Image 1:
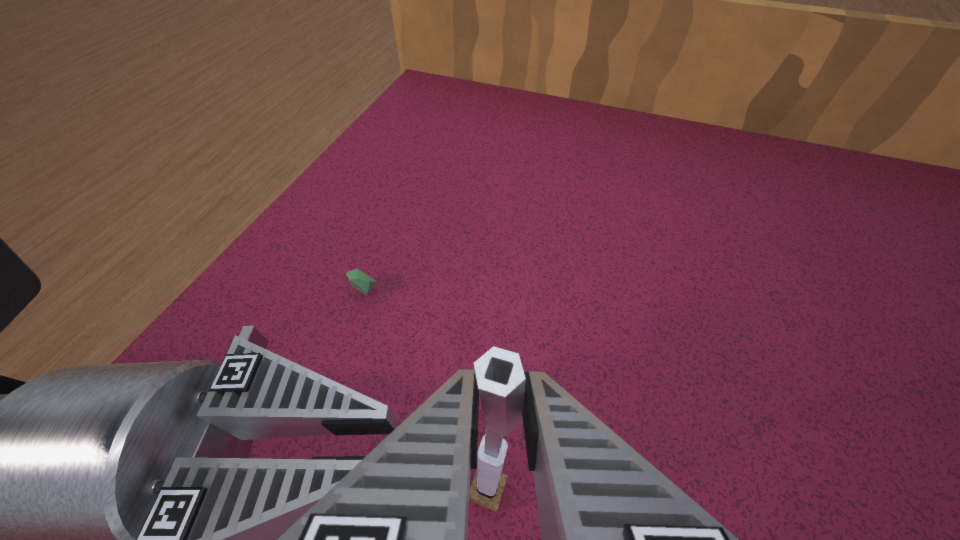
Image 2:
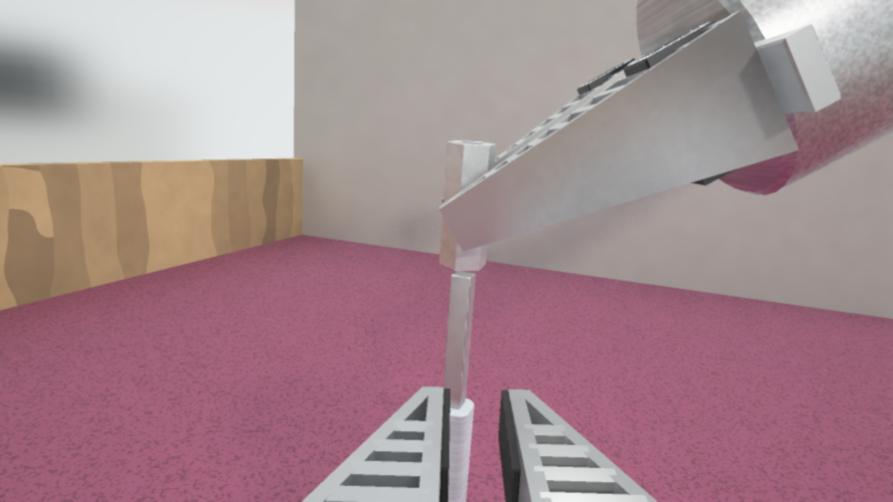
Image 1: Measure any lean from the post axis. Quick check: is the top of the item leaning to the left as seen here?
Yes.
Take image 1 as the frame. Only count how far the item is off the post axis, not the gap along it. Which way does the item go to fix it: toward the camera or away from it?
Toward the camera, 0.8 mm.
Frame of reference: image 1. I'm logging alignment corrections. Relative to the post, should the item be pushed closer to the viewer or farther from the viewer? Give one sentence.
It should be pushed closer to the viewer.
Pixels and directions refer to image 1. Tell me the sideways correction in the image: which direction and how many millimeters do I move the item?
Left, 1.6 mm
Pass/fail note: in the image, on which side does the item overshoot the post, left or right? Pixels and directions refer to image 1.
Right
